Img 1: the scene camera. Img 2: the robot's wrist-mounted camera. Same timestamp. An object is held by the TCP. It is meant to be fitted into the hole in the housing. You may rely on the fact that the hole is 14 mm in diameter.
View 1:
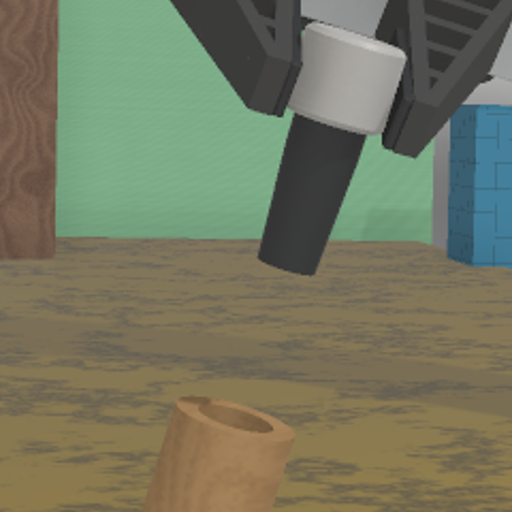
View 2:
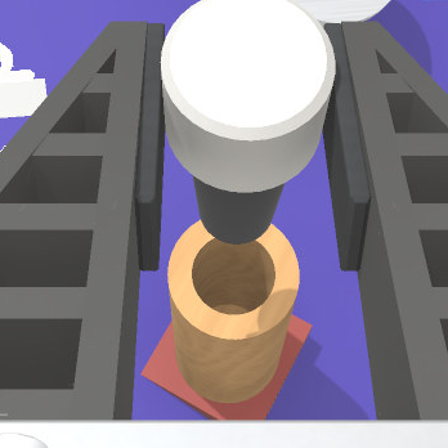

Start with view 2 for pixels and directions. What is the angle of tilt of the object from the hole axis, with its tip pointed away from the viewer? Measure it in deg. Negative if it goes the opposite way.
0
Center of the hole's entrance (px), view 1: [235, 418]
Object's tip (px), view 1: [286, 265]
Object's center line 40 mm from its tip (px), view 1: [353, 51]
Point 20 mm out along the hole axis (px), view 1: [269, 313]
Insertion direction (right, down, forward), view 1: [-0.31, 0.94, 0.11]
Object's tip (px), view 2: [236, 208]
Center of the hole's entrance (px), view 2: [233, 273]
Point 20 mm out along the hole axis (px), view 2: [236, 231]
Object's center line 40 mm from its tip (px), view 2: [247, 70]
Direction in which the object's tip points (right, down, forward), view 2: [0.00, 0.49, 0.87]
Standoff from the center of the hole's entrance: 29.2 mm
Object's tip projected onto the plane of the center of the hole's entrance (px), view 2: [231, 273]
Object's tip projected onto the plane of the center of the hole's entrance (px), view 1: [237, 418]
